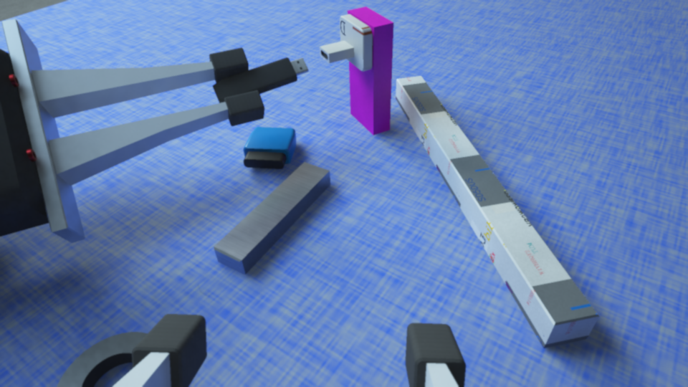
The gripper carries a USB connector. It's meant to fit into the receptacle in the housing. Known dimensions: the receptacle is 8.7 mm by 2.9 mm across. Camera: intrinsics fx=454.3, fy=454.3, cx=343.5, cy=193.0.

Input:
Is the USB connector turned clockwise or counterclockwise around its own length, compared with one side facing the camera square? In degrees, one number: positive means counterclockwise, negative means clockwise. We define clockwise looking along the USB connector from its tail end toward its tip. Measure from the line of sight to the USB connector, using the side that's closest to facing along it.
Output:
28
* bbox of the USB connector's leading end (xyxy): [302, 57, 308, 71]
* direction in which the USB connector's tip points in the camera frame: [0.90, -0.37, 0.21]

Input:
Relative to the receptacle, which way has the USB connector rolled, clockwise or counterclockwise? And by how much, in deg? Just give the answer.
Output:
34° clockwise

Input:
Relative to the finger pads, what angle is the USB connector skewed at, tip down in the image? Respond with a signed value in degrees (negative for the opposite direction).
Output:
-4
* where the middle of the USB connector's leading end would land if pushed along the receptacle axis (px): (331, 58)

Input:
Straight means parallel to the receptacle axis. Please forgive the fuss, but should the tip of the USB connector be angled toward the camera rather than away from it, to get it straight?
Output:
No

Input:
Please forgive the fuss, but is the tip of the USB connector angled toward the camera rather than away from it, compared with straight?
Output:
Yes
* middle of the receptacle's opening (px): (324, 54)
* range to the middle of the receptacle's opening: 25.1 cm

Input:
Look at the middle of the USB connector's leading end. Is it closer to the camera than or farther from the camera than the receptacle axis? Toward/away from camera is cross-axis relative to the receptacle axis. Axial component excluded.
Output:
closer

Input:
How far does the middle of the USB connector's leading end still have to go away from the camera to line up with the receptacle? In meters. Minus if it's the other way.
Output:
0.008

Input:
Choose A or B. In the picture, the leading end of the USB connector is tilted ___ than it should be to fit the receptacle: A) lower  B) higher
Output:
B
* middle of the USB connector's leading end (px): (305, 64)
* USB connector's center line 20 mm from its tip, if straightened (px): (268, 73)
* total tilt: 7°
